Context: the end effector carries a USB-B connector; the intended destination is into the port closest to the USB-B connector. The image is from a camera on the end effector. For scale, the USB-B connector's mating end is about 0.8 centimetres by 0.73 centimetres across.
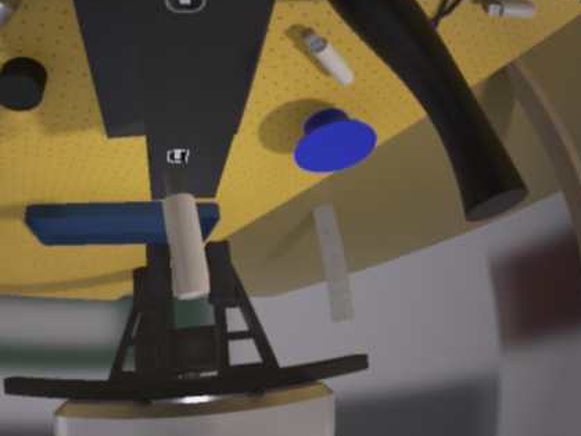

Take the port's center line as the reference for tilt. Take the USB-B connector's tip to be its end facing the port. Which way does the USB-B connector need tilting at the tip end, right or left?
Right
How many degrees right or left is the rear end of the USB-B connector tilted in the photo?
5° right.
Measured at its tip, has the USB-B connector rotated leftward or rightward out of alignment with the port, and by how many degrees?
Leftward, 5°
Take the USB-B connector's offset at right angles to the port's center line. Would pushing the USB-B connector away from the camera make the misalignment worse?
No
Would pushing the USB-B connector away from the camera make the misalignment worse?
No
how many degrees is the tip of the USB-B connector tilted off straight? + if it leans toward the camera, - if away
-2°
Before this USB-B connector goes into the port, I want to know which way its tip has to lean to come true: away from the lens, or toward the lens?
Toward the lens
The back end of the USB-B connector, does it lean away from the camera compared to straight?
No
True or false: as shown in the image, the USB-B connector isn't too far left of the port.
False
